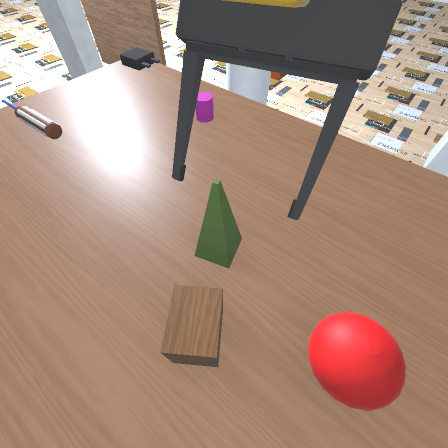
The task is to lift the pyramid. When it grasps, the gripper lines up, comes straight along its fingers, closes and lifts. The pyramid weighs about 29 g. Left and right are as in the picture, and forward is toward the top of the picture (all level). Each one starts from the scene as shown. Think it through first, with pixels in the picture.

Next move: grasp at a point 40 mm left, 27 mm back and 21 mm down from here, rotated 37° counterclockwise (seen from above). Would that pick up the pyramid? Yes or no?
Open fingertips: [128, 247] and [242, 226]
Their height above the table: 6 mm
Way in: clear.
The fingers overlap it by 12 mm from their tips.
They only catch its edge, so the first finger pushes it aside.
Answer: No

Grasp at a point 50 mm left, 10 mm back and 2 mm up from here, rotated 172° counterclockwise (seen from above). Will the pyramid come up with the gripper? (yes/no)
Open fingertips: [131, 182] and [223, 231]
Their height above the table: 29 mm
Way in: a finger hits the pyramid at [219, 227].
Answer: no
